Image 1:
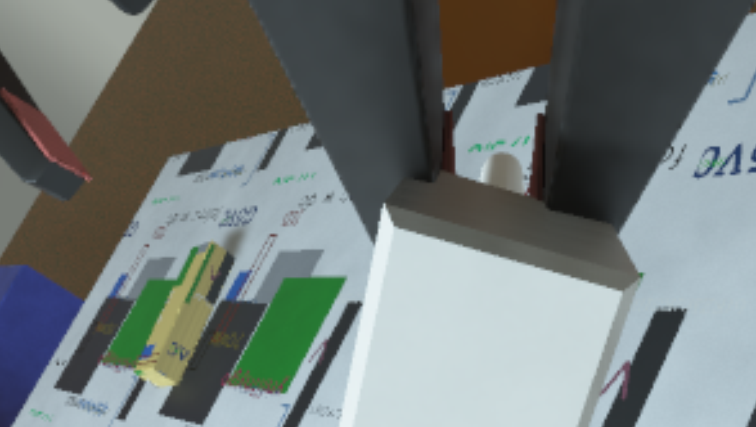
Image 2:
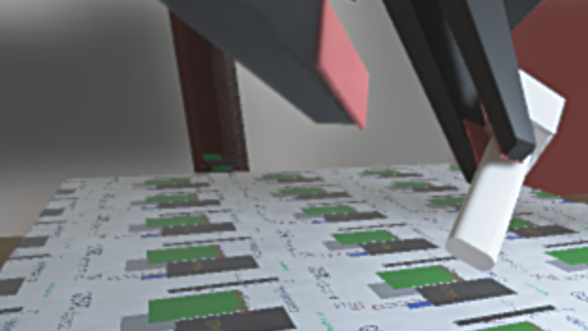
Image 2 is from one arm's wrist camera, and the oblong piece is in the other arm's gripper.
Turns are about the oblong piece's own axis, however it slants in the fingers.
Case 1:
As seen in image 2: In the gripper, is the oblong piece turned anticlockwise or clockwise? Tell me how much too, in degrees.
13.4° anticlockwise

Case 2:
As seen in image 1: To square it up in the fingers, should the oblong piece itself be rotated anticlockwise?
yes
